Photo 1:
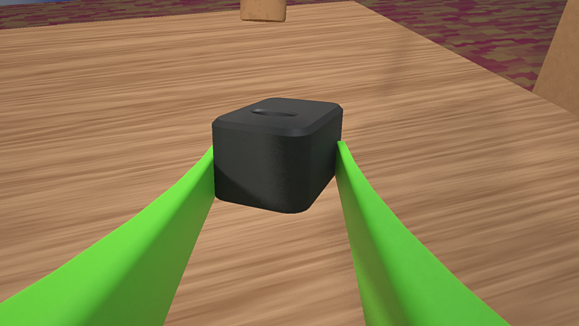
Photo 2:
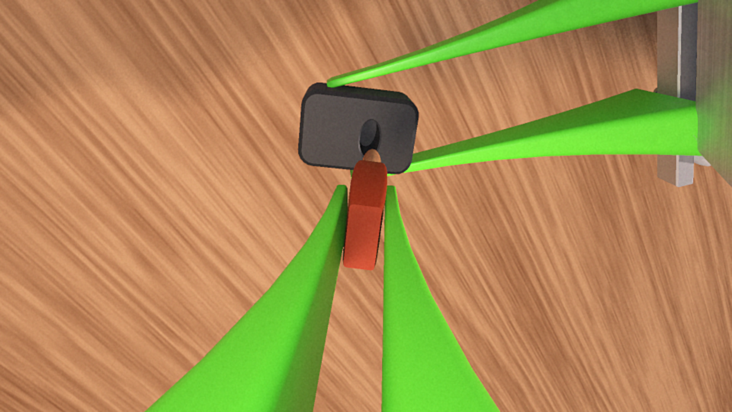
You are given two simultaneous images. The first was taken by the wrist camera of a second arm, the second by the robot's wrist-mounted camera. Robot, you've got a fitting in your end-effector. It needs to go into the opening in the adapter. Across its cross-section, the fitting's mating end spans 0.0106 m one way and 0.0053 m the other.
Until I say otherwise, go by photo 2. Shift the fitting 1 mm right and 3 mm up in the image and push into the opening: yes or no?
No. Swing the fitting's tail end 5° right, pivoting on its tip. Then make that move, and push it straight in.
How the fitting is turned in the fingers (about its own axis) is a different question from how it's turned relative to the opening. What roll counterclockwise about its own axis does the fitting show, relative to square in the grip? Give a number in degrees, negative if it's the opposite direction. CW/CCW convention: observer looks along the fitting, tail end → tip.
-6
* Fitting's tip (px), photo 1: (262, 20)
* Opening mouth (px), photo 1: (273, 112)
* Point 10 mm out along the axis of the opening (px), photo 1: (274, 67)
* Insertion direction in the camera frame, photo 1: [-0.03, 0.94, 0.34]
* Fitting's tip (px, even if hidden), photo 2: (370, 168)
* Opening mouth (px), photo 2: (369, 139)
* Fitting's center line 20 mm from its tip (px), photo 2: (367, 194)
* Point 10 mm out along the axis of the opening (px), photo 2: (371, 147)
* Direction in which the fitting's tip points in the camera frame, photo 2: [0.04, -0.34, 0.94]
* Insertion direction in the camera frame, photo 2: [-0.05, -0.36, 0.93]
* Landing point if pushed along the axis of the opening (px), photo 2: (366, 149)
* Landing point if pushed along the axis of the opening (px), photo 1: (262, 110)
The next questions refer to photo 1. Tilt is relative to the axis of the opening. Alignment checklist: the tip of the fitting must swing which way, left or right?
right
